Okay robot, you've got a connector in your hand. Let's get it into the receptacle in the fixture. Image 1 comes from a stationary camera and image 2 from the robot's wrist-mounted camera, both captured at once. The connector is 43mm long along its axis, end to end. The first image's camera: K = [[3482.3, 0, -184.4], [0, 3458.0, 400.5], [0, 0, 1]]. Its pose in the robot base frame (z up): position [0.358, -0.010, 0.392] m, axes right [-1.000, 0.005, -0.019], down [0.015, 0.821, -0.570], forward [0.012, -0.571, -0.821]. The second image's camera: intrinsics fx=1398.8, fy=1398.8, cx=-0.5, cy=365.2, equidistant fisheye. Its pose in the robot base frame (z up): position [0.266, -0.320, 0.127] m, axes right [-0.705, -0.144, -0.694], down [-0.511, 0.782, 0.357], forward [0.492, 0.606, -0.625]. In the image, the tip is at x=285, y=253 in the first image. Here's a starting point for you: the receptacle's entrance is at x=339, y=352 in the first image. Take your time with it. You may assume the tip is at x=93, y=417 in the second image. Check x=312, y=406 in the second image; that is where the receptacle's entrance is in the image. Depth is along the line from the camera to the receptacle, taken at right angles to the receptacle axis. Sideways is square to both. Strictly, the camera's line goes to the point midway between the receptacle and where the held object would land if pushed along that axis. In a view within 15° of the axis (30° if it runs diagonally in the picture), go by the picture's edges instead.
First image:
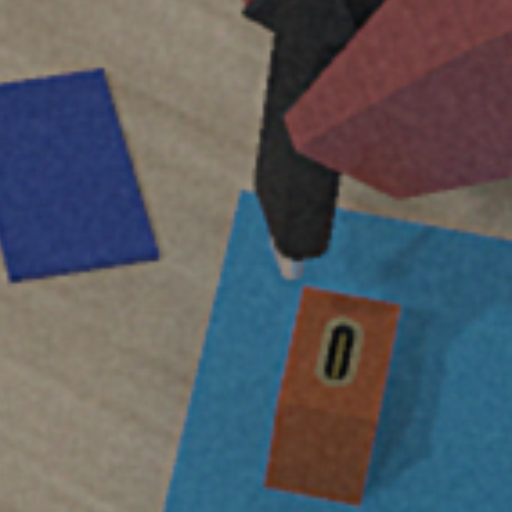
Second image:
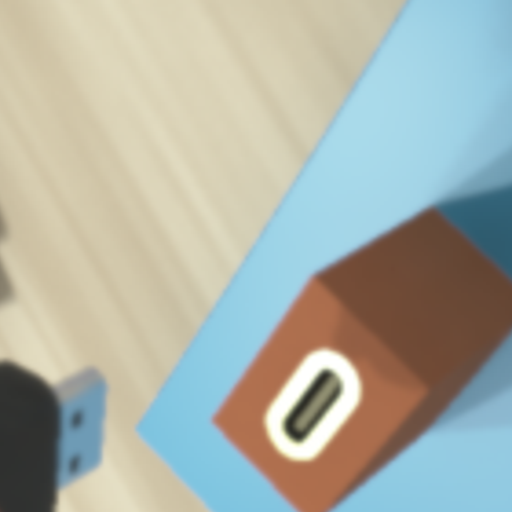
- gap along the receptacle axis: 17 mm
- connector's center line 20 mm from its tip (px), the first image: x=301, y=144
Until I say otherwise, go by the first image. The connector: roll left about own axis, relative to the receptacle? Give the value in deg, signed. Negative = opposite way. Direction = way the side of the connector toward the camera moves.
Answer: -26
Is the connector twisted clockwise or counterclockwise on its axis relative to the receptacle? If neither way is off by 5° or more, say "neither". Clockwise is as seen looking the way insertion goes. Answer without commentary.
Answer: counterclockwise
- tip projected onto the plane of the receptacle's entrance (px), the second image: x=237, y=332
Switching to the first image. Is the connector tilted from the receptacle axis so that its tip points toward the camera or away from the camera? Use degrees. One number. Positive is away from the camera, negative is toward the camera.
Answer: -1
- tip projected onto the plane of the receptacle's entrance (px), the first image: x=272, y=339
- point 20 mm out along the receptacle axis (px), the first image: x=357, y=253
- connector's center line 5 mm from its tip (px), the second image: x=45, y=444
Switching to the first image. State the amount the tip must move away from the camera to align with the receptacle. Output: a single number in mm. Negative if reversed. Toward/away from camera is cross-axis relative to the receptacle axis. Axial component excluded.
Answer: 0
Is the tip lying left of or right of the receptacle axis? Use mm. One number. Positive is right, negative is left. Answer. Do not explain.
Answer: -8
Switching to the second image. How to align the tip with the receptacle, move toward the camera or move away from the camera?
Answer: toward
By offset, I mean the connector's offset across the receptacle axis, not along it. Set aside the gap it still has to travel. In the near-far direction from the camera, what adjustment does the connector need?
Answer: Move it nearer the camera.
